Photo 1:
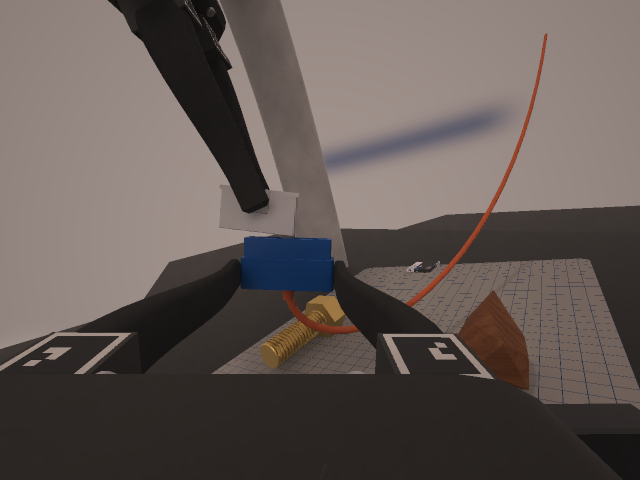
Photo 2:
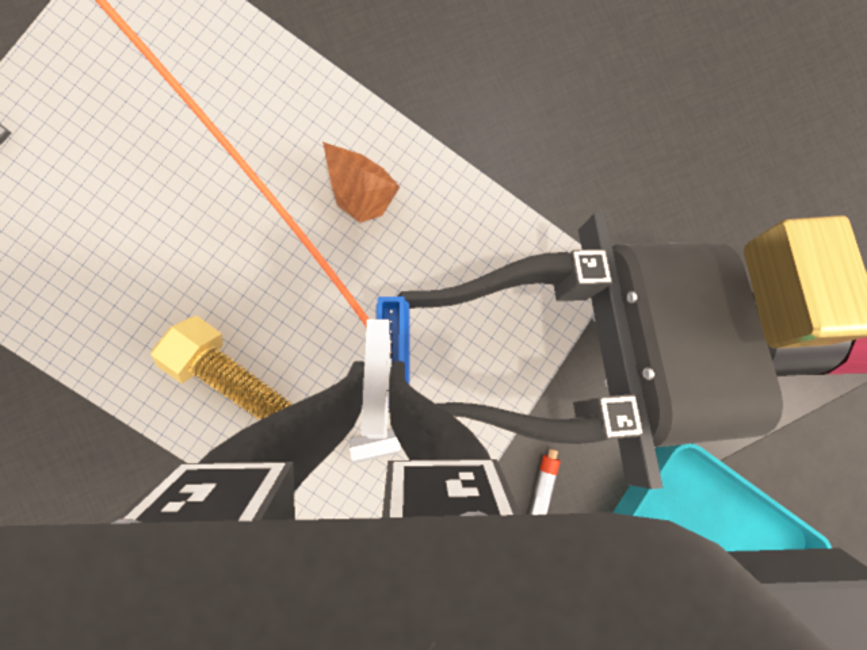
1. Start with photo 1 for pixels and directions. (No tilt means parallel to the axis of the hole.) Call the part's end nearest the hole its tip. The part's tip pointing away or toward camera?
away
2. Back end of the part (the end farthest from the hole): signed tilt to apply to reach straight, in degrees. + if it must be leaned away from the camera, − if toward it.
3°
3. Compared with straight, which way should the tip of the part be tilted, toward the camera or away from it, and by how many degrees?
Toward the camera, 3°
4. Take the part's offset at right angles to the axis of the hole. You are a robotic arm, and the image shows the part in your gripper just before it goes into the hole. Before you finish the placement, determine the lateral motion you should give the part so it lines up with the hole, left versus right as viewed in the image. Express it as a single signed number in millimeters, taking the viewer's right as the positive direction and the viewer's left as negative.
+15.4 mm
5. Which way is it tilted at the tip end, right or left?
left
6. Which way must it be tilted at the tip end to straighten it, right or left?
right
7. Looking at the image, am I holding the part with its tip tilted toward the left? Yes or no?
Yes
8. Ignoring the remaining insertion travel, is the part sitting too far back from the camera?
Yes.
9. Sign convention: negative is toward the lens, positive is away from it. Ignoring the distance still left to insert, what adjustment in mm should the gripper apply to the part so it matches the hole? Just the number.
-6.6
